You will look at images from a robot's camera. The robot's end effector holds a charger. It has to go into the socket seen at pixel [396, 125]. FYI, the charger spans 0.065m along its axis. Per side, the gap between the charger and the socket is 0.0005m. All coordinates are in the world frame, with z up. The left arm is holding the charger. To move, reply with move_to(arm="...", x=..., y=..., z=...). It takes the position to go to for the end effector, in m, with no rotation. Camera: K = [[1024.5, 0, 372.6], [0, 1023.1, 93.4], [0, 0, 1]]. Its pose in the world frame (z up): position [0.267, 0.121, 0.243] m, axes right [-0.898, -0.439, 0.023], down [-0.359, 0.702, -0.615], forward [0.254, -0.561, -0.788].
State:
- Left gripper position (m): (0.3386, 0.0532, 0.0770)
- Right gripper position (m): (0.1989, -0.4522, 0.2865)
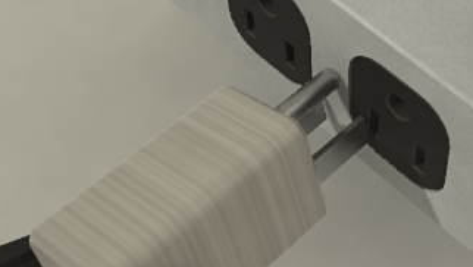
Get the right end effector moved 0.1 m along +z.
move_to(arm="right", x=0.1989, y=-0.4522, z=0.3865)
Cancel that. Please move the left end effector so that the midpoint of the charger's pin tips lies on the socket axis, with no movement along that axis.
move_to(arm="left", x=0.3239, y=0.0581, z=0.0821)
